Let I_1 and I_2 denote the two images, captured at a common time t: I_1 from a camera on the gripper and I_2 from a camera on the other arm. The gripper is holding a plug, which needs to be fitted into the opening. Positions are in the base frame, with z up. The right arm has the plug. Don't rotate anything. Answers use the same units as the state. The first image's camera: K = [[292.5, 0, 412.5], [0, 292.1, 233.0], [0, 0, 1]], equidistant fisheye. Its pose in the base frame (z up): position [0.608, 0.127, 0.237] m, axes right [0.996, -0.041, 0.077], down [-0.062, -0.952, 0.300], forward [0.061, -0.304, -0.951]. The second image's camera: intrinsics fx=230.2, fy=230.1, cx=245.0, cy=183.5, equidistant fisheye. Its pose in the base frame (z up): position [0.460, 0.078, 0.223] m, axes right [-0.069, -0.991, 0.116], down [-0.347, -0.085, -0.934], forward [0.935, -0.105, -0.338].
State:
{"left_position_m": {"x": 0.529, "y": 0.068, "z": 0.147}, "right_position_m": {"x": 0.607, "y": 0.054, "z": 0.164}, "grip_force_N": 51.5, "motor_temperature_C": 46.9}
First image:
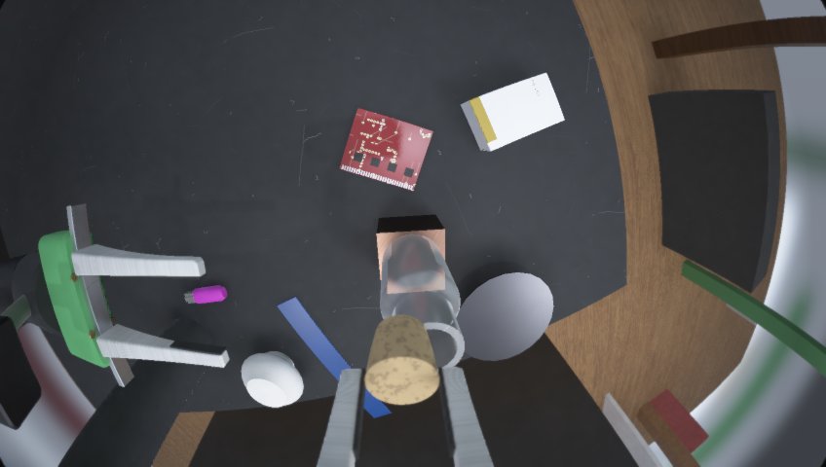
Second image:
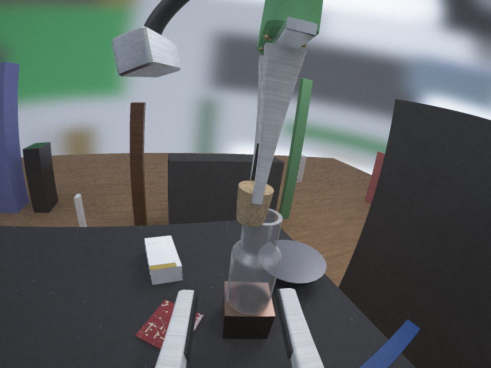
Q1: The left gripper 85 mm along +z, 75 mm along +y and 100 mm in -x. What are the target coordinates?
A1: {"x": 0.429, "y": 0.143, "z": 0.232}
